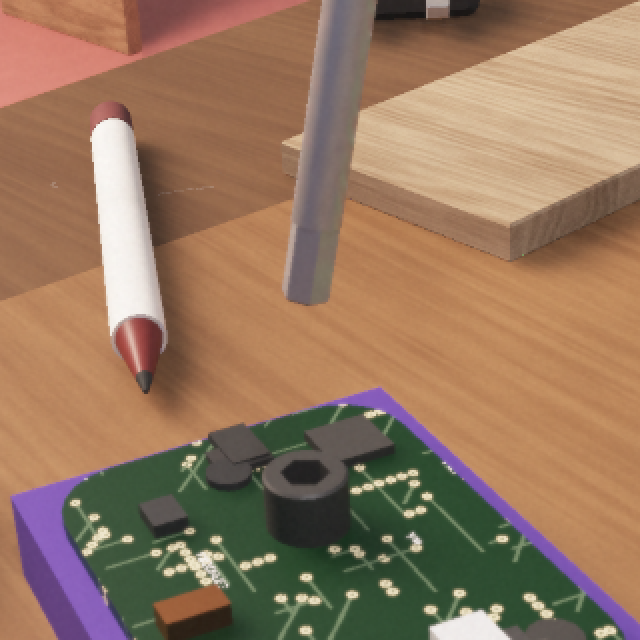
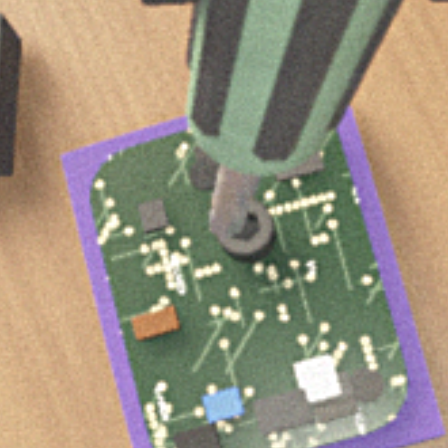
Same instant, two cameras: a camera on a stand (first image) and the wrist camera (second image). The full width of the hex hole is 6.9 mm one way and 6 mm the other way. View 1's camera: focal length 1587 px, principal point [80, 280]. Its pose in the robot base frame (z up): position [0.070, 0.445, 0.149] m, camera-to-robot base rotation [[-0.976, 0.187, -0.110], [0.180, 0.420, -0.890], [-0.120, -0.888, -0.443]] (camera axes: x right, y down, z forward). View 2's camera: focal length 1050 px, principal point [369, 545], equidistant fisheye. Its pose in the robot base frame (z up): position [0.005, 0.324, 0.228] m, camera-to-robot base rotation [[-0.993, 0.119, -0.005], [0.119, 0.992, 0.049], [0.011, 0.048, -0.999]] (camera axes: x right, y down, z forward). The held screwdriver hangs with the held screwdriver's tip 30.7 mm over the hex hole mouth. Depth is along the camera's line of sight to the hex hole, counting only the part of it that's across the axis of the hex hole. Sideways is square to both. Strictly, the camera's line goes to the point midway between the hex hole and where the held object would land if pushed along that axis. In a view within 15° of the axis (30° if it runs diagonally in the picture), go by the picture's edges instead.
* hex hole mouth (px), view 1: [305, 472]
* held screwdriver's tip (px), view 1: [304, 297]
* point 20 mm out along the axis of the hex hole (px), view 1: [296, 344]
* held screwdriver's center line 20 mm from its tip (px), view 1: [328, 143]
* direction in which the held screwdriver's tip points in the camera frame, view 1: [-0.08, 0.92, 0.39]
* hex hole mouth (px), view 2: [243, 225]
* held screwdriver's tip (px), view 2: [225, 223]
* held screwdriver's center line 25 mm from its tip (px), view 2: [240, 171]
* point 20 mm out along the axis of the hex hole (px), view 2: [232, 198]
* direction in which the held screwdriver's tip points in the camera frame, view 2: [-0.22, 0.01, 0.98]
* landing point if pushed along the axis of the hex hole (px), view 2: [244, 262]
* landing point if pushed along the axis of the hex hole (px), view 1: [318, 503]
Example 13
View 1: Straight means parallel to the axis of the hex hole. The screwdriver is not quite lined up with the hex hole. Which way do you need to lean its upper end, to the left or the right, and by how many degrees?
To the left, 11°
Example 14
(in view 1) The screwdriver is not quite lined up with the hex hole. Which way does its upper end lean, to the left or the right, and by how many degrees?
To the right, 11°
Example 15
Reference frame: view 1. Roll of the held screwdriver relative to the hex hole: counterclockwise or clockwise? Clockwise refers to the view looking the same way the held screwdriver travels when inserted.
clockwise
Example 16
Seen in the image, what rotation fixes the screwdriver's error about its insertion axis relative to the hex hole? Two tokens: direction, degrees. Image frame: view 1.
anticlockwise 16
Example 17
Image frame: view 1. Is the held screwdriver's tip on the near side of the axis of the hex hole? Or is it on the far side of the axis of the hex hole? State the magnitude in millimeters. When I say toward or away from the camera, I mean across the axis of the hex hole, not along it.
near side, 7.4 mm
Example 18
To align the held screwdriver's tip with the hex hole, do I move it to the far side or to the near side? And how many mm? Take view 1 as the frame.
far side, 7.4 mm
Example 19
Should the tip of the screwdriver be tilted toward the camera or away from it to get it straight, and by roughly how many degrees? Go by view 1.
Away from the camera, 5°
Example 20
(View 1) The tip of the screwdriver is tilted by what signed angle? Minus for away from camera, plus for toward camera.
+5°
